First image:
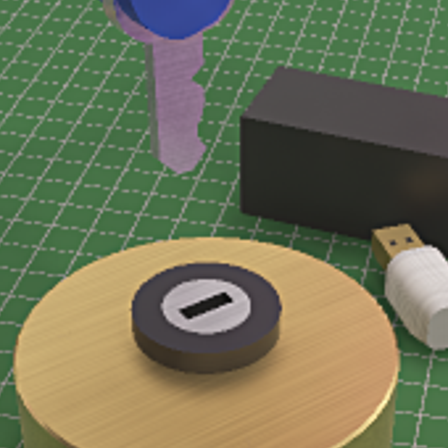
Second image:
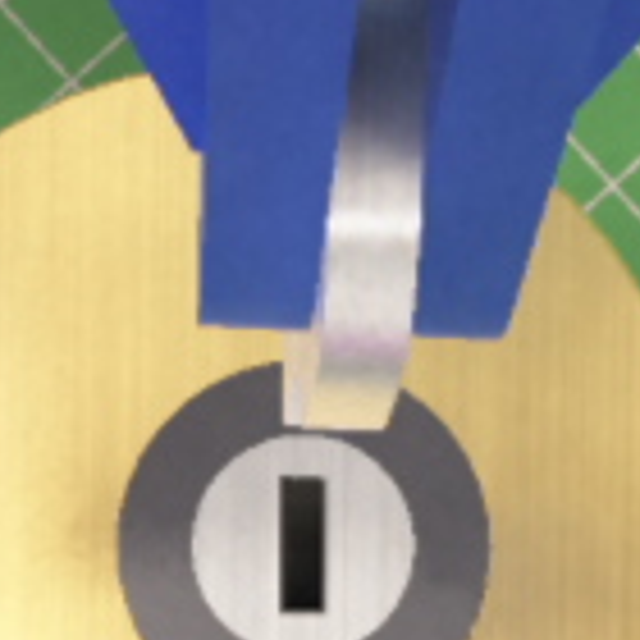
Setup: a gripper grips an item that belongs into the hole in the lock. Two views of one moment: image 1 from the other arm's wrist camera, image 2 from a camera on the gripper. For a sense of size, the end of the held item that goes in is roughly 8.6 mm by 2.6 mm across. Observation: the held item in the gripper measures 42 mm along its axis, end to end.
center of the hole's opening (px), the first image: [206, 305]
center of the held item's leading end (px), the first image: [181, 168]
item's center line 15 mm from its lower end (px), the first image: [176, 76]
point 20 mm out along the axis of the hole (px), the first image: [204, 204]
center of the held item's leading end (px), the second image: [306, 366]
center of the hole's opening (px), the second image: [302, 545]
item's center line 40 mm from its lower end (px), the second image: [374, 101]
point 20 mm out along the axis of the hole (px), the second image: [294, 465]
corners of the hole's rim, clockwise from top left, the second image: [279, 476], [327, 476], [325, 615], [277, 614]
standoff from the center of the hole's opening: 27.3 mm
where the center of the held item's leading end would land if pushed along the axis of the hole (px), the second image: [315, 491]
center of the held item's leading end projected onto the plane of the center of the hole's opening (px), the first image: [185, 310]
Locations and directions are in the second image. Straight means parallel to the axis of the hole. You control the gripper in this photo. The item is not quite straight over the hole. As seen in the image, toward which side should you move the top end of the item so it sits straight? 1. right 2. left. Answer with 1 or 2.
2
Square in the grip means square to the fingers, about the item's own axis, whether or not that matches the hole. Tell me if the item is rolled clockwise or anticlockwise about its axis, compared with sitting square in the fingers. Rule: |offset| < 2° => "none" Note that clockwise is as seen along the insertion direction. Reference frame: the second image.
none
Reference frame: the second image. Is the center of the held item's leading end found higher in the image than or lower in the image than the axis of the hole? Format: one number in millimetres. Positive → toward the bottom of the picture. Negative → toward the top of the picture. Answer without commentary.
-3.6
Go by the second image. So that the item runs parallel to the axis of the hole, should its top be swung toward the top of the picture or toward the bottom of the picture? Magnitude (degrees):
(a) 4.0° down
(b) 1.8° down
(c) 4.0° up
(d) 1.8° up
d
